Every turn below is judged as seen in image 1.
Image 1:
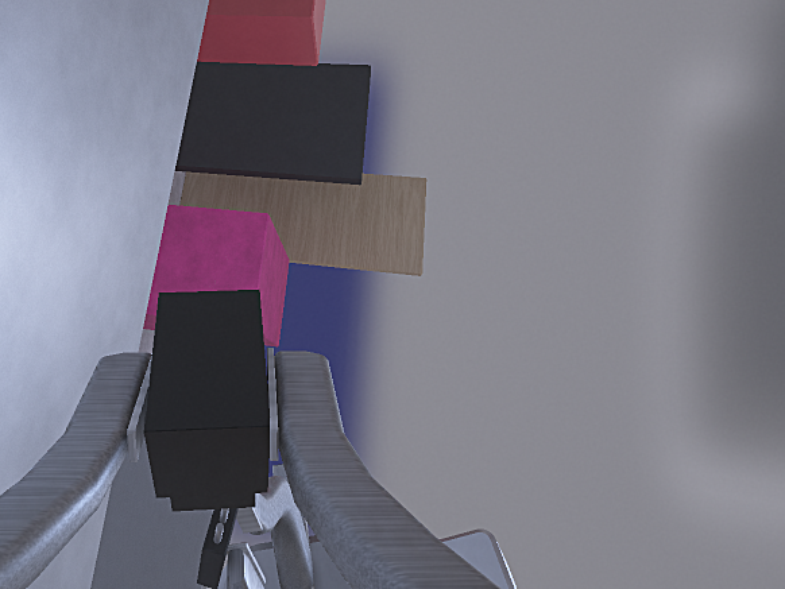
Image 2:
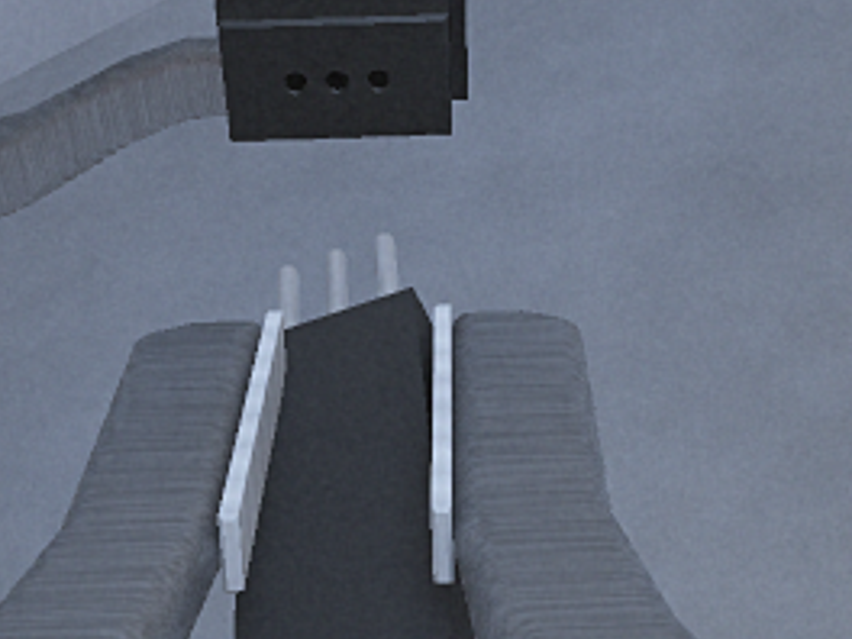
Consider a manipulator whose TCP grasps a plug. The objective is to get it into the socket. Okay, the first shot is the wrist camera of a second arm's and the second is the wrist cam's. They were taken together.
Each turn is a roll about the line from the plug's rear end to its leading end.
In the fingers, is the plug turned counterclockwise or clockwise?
Clockwise
